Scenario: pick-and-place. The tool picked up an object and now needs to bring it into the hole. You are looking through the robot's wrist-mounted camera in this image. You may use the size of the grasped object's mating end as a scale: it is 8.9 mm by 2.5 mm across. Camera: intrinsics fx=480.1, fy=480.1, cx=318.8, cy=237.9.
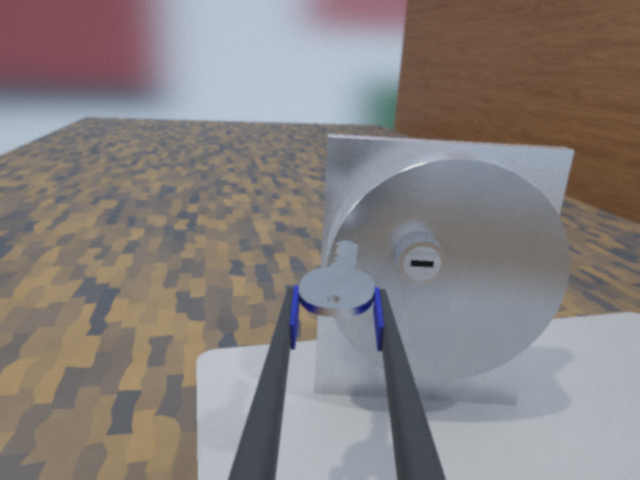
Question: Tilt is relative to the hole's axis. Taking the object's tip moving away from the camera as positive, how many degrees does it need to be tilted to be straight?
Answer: 6°
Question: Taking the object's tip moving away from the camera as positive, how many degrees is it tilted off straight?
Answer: -6°
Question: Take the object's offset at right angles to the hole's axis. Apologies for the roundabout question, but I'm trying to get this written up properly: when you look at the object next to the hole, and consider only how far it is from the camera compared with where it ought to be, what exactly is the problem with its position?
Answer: It's too close to the camera
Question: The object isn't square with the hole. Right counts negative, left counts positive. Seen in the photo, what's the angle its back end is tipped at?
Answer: 10°
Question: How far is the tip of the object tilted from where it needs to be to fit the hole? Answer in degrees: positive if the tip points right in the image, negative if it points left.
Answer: +10°
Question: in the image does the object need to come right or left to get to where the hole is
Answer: right
